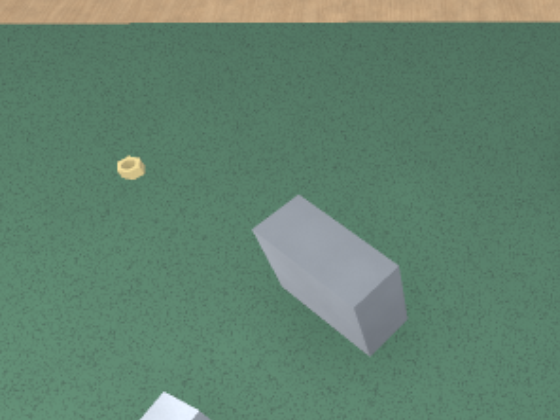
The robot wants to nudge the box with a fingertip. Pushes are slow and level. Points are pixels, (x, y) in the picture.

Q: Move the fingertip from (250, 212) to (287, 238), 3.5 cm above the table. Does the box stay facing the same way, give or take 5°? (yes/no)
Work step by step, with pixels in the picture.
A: In the picture, it goes mostly right.
The center of mass is at (335, 277). Projected to the push's height, it's at (331, 267).
The push's line passes through the center of mass.
Pushing right, through the center of mass, slides it with almost no turn.
Answer: yes
